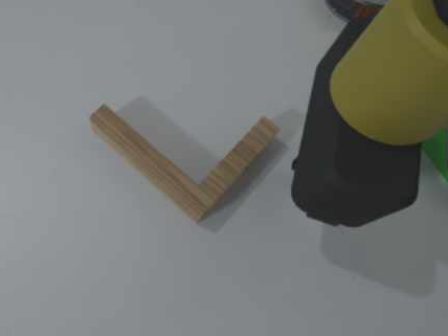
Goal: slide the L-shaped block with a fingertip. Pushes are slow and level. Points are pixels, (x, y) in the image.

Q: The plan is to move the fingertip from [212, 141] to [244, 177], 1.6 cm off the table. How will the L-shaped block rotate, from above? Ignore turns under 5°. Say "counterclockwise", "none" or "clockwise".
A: clockwise
